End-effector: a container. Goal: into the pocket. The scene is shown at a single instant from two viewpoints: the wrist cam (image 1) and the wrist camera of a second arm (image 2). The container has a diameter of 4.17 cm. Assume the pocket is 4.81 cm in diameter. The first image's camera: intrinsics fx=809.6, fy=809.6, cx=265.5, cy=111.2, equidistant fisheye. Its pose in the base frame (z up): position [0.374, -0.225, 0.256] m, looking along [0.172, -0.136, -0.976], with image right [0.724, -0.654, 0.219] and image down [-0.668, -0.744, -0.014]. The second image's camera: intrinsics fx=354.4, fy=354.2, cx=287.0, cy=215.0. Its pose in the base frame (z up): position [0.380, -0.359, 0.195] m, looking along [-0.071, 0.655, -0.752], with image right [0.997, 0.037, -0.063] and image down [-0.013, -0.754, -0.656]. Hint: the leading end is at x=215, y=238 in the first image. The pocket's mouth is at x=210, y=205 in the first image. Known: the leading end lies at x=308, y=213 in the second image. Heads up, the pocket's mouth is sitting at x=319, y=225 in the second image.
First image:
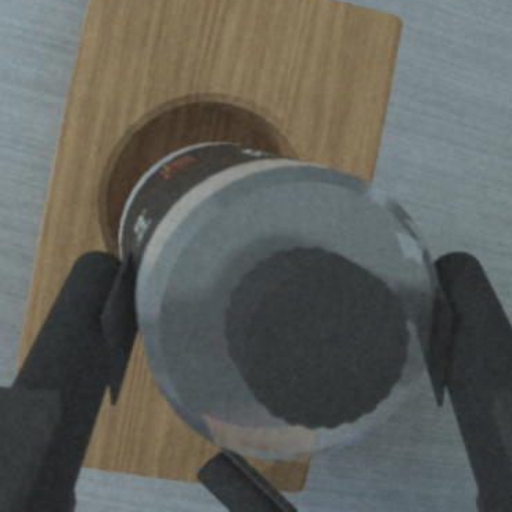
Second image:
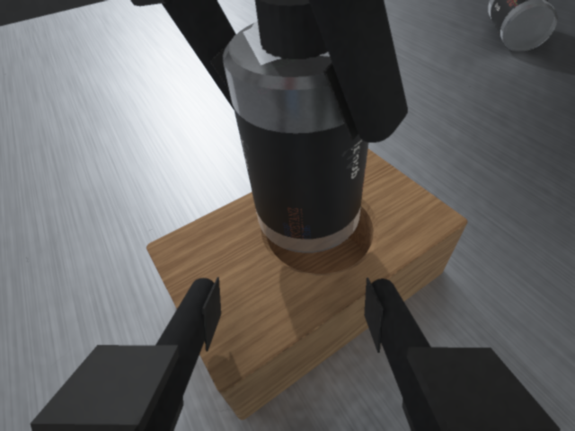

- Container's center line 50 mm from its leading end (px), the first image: x=266, y=289
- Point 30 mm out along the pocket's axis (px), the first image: x=234, y=221
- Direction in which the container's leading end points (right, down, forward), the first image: [-0.22, -0.01, 0.98]
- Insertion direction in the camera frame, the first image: [-0.22, 0.01, 0.98]
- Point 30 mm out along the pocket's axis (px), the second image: x=319, y=175
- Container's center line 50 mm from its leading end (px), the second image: x=303, y=108
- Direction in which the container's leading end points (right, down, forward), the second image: [0.08, 0.64, 0.76]
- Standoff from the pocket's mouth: 0.0120 m
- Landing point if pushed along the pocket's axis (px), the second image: x=308, y=231
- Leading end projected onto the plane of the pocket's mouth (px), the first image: x=207, y=230
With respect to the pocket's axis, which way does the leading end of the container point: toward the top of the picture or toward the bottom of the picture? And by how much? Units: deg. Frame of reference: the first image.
Up, 1 degree
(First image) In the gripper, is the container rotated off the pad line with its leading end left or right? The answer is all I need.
Left
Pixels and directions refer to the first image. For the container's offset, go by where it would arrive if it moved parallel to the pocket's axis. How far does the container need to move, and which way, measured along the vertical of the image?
5.8 mm toward the top
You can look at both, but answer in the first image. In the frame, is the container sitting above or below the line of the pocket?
Below
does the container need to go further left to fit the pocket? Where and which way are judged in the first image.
no
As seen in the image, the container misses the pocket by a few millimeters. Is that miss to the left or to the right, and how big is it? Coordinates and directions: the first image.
To the left, 0.9 mm
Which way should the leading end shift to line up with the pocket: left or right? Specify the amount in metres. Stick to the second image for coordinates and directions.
Right, 0.0046 m
